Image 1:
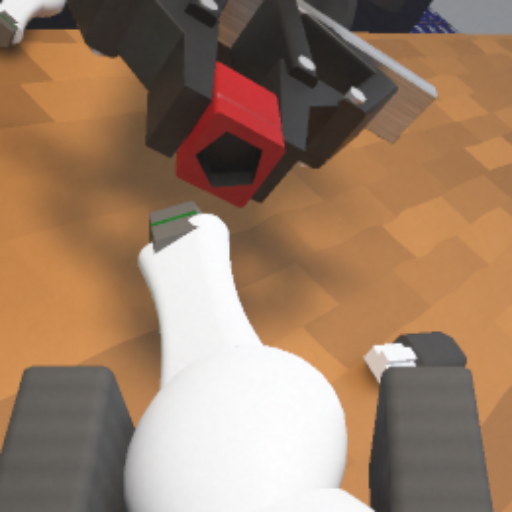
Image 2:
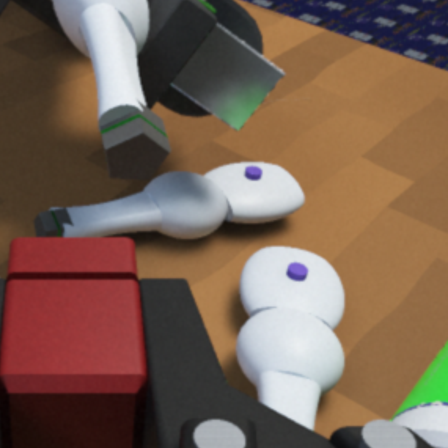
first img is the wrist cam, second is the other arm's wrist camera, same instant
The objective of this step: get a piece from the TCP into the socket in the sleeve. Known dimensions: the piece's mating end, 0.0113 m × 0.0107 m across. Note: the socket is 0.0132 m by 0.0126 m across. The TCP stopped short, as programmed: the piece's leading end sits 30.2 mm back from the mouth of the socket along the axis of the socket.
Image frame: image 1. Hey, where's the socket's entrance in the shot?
x=230, y=162
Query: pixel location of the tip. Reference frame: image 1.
x=179, y=230
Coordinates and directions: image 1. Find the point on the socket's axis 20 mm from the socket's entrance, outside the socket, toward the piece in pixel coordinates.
x=232, y=221
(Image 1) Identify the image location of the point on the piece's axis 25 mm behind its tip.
x=202, y=327
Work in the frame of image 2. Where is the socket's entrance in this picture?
x=72, y=286
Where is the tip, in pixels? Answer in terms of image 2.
x=135, y=159
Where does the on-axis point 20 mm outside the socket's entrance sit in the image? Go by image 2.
x=72, y=197
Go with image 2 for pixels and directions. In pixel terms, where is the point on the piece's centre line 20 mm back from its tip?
x=119, y=85
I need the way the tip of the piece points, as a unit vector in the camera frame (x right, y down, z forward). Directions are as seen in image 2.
[0.10, 0.69, -0.72]
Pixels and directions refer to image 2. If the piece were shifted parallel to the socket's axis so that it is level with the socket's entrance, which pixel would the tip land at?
x=150, y=284
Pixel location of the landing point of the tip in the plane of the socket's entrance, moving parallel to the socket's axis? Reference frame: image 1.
x=184, y=136
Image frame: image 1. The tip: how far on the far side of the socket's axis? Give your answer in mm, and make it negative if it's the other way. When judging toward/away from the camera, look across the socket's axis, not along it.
-5
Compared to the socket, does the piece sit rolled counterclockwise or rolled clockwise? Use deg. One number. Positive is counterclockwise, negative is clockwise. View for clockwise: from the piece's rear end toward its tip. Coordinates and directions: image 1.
-28
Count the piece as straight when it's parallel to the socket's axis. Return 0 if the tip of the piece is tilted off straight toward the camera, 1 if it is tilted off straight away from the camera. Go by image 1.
1
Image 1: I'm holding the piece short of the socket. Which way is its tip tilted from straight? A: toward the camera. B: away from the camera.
B
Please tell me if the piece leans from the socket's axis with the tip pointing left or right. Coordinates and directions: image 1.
Left
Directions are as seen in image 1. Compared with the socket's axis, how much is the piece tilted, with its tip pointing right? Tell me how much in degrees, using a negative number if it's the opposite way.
-9
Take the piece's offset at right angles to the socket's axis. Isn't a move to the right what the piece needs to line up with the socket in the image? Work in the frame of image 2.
No
